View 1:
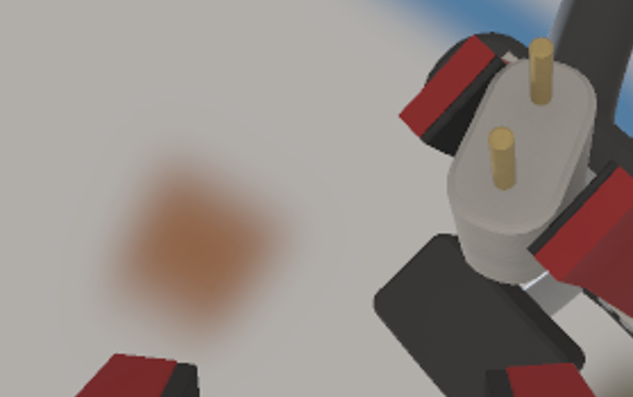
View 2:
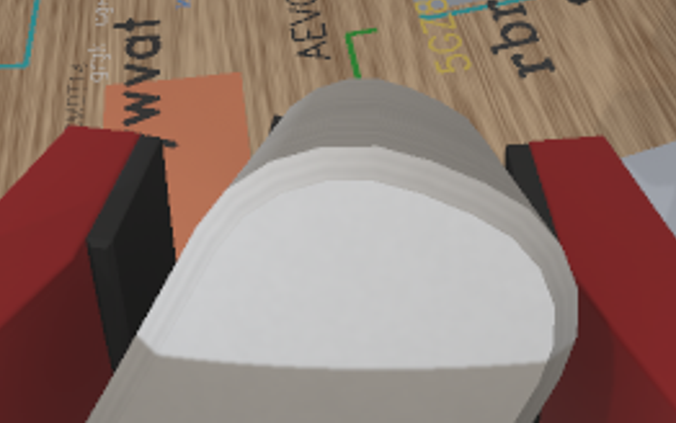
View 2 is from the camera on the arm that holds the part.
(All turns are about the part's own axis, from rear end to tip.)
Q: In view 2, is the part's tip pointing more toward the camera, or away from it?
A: Away
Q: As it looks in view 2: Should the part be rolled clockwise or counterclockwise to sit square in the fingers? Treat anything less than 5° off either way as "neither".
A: Counterclockwise
